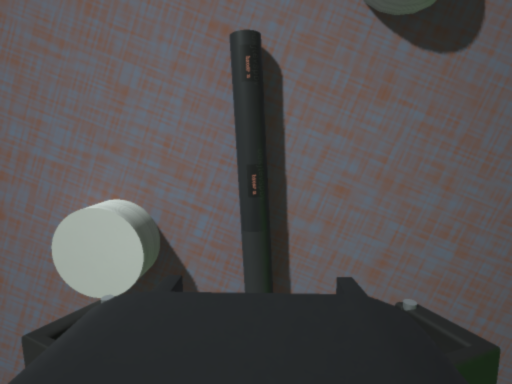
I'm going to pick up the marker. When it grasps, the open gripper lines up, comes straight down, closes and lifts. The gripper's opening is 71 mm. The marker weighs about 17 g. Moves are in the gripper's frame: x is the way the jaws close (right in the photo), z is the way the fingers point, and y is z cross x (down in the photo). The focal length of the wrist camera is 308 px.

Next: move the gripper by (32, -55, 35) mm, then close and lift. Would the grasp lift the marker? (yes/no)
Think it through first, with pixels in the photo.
Open fingertips: (254, 162) and (386, 161)
Their height above the table: 4 mm
Way in: a finger hits the marker at (251, 173).
Answer: no

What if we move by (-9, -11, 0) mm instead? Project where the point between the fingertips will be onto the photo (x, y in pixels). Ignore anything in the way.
(237, 262)

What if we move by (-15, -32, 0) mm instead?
(225, 217)

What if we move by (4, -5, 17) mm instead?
(266, 262)

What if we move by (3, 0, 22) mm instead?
(265, 267)

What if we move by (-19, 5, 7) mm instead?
(219, 288)

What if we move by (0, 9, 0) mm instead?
(258, 304)

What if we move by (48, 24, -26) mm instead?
(381, 376)
